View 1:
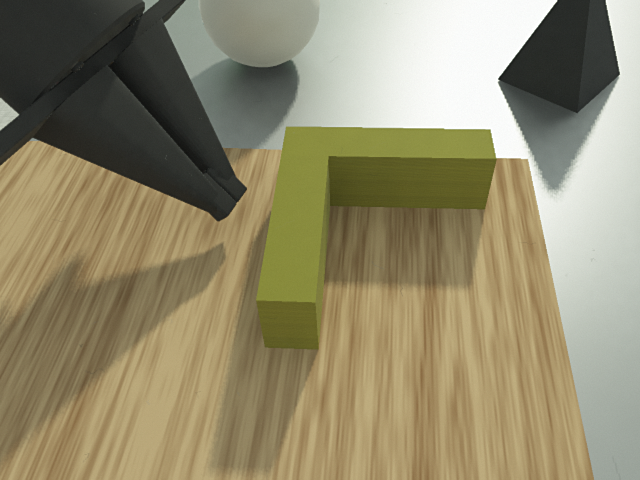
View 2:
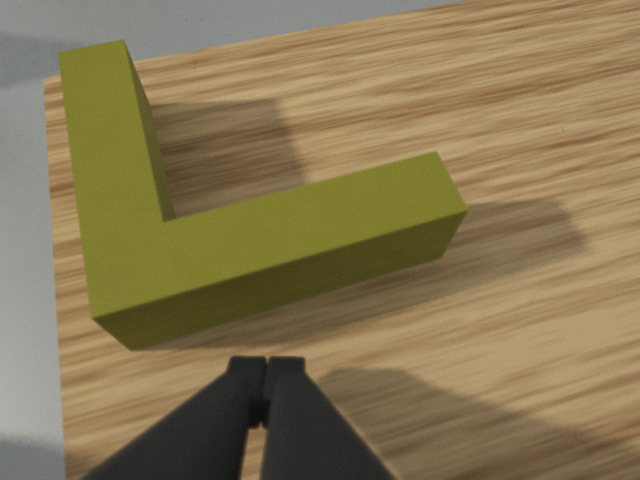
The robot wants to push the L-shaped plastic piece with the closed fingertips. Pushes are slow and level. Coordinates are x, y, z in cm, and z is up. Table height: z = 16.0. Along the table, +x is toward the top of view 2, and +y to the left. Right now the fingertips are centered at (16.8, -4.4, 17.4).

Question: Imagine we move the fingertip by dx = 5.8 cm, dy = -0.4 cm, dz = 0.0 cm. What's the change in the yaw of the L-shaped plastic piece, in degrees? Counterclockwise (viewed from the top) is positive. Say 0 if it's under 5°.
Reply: 24
